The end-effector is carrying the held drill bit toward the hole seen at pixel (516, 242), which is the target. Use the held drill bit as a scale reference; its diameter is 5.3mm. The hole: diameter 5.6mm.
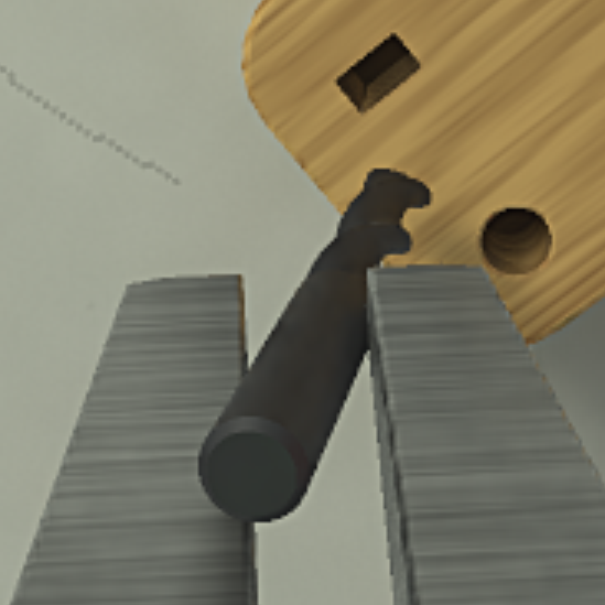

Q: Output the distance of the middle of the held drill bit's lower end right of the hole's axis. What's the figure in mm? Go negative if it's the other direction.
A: -9.5

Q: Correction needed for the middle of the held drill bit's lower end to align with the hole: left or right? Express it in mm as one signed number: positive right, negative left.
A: 9.5
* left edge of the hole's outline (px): [481, 241]
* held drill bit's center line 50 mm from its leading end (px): [280, 418]

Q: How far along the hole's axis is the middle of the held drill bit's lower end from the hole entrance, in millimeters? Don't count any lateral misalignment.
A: Hard to tell from nearly end-on: roughly 3 to 19 mm. A side view would help.

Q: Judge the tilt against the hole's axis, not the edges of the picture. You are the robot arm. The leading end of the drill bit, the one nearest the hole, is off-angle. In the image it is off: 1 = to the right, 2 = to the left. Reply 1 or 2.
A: 1
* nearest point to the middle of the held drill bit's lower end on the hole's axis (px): [522, 266]
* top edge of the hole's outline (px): [518, 208]

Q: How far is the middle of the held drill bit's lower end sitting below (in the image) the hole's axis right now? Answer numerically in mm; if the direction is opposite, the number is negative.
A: -6.0

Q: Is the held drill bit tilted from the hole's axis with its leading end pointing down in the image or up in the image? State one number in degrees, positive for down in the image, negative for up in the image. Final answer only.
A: -1

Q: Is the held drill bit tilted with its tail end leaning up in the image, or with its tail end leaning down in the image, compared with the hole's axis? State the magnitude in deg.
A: down, 1°
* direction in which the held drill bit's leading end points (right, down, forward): [0.20, -0.27, 0.94]
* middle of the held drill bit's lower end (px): [399, 188]
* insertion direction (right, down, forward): [0.09, -0.26, 0.96]
